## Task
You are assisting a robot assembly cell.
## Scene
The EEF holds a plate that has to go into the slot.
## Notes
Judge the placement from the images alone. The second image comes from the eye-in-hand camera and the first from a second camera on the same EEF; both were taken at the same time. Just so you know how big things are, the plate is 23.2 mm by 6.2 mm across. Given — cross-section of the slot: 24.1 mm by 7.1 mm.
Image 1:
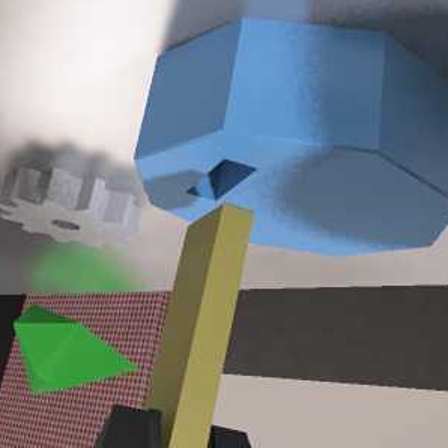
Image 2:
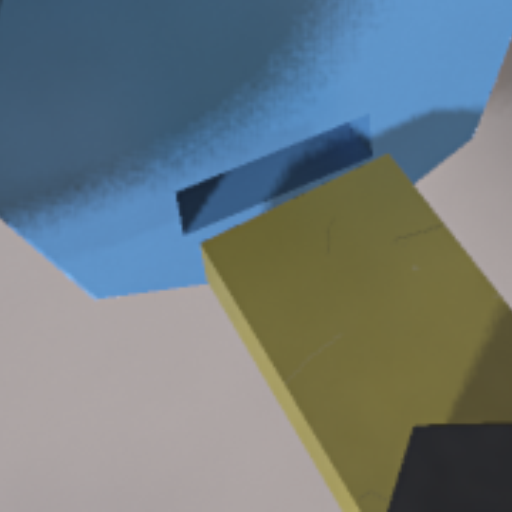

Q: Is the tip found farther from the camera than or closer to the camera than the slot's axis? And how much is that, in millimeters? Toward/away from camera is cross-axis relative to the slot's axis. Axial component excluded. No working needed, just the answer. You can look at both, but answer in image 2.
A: closer, 1.2 mm
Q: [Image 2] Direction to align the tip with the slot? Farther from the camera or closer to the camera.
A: farther
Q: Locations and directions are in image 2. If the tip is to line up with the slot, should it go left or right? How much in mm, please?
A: right, 0.4 mm
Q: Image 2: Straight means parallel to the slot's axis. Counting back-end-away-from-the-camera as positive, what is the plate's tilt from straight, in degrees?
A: 3 degrees
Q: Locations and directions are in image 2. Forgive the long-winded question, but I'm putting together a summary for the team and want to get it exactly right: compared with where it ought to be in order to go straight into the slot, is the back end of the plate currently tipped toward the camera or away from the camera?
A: Away
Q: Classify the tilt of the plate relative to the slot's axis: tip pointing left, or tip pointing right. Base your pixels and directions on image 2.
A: left
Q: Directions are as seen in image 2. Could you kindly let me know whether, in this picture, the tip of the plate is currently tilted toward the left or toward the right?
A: The tip is tilted toward the left.
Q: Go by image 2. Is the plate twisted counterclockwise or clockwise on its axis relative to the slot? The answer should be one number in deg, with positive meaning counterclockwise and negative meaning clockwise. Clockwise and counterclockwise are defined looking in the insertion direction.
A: 1
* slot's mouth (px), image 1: (219, 181)
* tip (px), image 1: (219, 219)
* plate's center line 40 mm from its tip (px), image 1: (170, 434)
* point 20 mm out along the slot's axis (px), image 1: (203, 277)
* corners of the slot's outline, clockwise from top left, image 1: (185, 192), (224, 158), (258, 168), (215, 201)
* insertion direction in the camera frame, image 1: [0.18, -0.87, 0.46]
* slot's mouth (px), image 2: (278, 173)
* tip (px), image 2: (299, 214)
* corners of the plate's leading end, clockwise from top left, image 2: (199, 242), (387, 152), (390, 188), (206, 279)
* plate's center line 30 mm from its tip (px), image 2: (435, 413)
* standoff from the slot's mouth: 8.0 mm
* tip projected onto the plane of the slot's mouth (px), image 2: (271, 169)
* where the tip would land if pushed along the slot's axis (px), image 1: (225, 181)
